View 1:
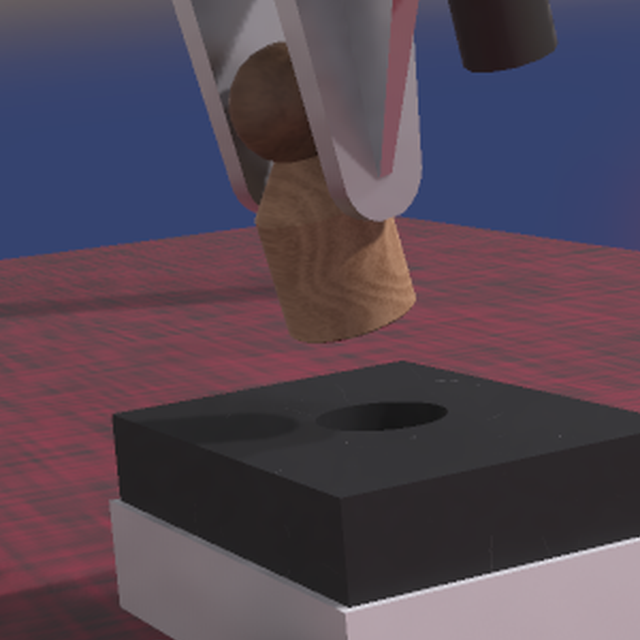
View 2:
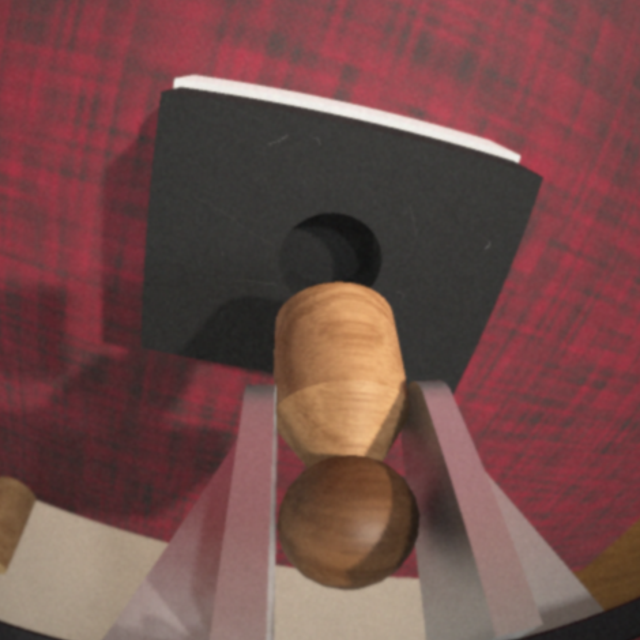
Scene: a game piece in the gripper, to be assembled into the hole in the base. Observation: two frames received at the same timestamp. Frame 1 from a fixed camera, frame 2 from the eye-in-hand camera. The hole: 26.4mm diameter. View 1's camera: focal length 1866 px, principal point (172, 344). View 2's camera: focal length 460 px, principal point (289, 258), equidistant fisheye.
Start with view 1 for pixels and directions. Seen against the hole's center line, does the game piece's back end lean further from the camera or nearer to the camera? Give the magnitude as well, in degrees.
nearer, 10°
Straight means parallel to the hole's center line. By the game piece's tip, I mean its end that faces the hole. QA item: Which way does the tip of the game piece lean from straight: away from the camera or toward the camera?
The tip leans 10° away from the camera.
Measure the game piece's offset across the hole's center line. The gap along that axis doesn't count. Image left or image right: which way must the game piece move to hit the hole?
Image right
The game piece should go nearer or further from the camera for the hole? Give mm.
Further, 3 mm.
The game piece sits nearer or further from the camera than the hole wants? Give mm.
Nearer, 3 mm.
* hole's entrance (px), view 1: (381, 416)
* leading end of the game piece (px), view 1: (352, 316)
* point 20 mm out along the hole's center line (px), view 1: (373, 316)
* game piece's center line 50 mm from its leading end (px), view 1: (281, 72)
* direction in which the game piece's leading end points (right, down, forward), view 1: [0.30, 0.90, 0.31]
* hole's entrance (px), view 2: (330, 261)
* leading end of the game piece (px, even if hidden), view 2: (334, 324)
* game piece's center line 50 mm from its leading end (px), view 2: (350, 556)
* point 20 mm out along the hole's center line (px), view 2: (336, 301)
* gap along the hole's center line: 21 mm
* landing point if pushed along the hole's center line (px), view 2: (328, 280)
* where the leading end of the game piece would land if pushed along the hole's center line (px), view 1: (360, 421)
